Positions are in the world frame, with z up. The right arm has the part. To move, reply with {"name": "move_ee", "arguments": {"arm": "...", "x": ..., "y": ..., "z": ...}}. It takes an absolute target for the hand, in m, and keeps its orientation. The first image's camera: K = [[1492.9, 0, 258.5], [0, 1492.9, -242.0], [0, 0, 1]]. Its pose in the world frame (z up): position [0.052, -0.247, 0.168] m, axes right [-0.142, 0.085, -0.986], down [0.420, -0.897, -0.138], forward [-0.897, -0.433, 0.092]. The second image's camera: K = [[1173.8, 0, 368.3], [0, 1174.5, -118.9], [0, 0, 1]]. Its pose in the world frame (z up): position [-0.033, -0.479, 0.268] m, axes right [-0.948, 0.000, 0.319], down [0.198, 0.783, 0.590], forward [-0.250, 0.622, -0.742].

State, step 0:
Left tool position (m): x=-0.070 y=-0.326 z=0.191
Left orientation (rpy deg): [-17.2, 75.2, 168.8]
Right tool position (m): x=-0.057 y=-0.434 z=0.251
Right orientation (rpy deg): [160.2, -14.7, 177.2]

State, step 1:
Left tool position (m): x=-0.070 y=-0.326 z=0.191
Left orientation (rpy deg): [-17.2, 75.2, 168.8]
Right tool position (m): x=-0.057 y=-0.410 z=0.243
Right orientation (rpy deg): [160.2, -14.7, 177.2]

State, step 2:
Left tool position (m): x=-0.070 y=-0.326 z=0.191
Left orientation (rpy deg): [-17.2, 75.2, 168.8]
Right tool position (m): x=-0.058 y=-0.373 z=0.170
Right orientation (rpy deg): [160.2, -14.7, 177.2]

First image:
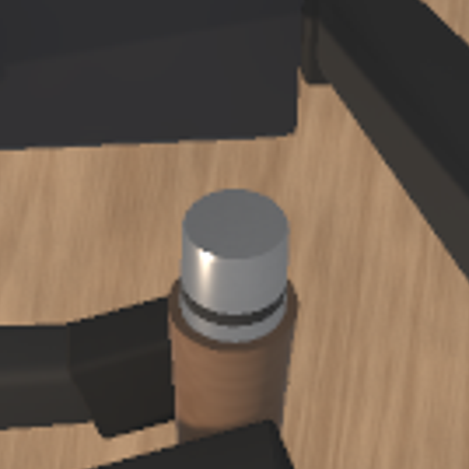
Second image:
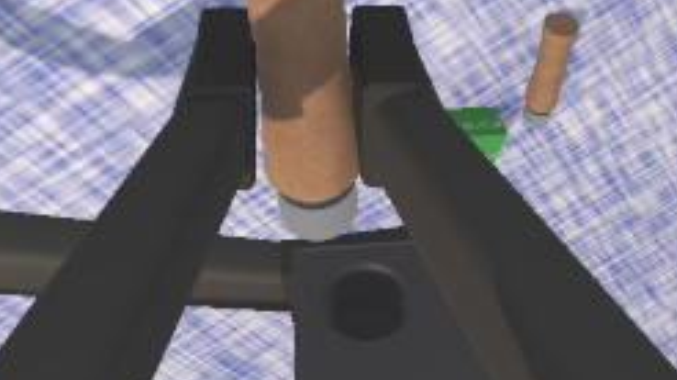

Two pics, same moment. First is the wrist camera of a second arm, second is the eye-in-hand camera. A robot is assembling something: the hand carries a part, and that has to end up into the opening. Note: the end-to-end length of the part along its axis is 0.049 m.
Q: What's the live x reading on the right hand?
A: -0.058 m
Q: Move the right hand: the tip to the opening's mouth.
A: {"name": "move_ee", "arguments": {"arm": "right", "x": -0.062, "y": -0.361, "z": 0.178}}
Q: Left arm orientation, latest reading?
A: [-17.2, 75.2, 168.8]
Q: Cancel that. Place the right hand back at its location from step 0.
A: {"name": "move_ee", "arguments": {"arm": "right", "x": -0.057, "y": -0.434, "z": 0.251}}
